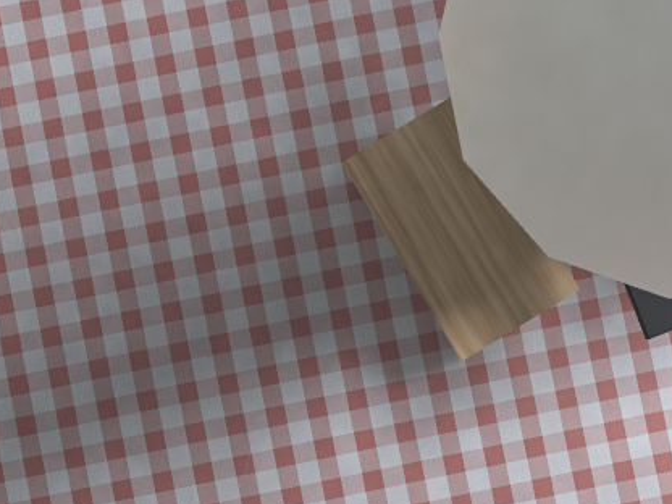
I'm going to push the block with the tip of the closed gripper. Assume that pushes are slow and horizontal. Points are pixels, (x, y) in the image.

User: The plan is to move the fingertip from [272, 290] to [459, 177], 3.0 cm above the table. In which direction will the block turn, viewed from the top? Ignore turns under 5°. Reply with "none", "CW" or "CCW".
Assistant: CW

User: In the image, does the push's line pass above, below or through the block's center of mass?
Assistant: Above it

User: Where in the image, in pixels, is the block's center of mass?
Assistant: [461, 230]
